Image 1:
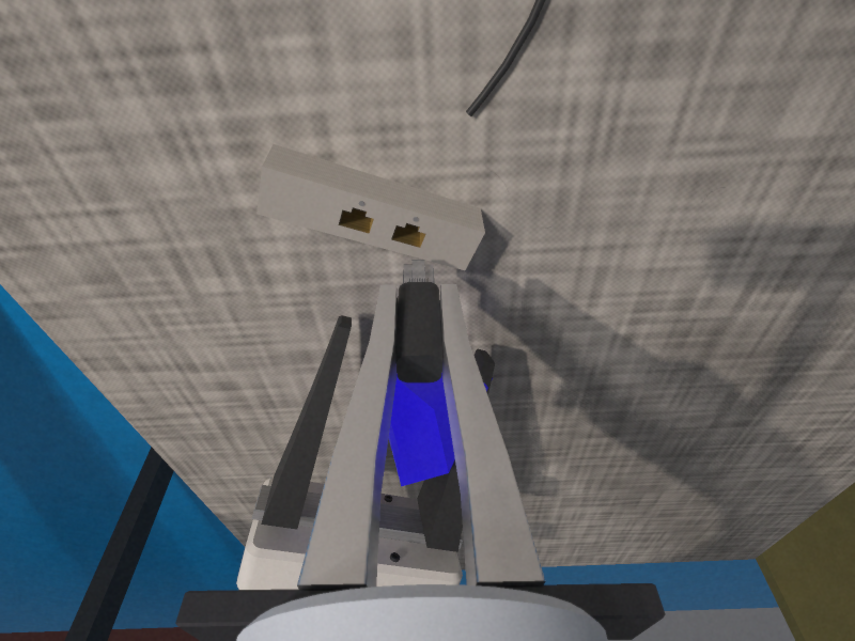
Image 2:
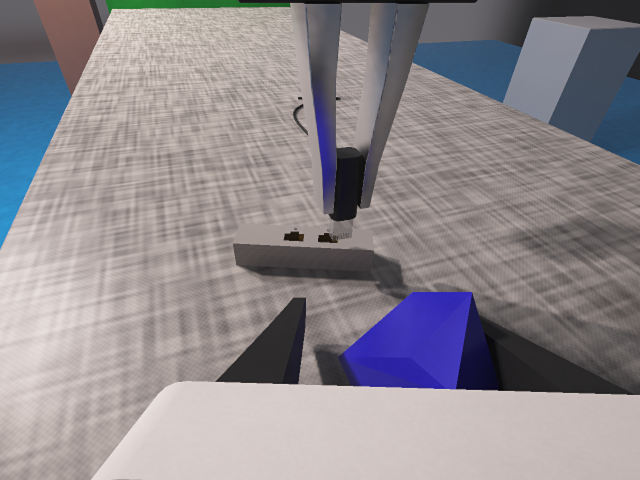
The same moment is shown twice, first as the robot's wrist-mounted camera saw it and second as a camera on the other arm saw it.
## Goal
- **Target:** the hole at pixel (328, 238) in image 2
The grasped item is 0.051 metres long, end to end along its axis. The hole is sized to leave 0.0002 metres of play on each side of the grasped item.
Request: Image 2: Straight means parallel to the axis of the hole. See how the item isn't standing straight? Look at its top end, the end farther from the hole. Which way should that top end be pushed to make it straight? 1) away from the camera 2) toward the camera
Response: 2
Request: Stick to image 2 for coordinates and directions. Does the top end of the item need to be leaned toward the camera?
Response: Yes
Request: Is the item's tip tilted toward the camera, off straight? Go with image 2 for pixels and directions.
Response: Yes.
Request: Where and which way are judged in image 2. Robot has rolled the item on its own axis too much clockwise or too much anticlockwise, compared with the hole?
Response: anticlockwise
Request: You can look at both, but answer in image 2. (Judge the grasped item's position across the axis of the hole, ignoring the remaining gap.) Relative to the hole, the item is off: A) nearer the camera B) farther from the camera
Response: A
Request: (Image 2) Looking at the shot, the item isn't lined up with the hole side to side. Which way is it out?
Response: Right
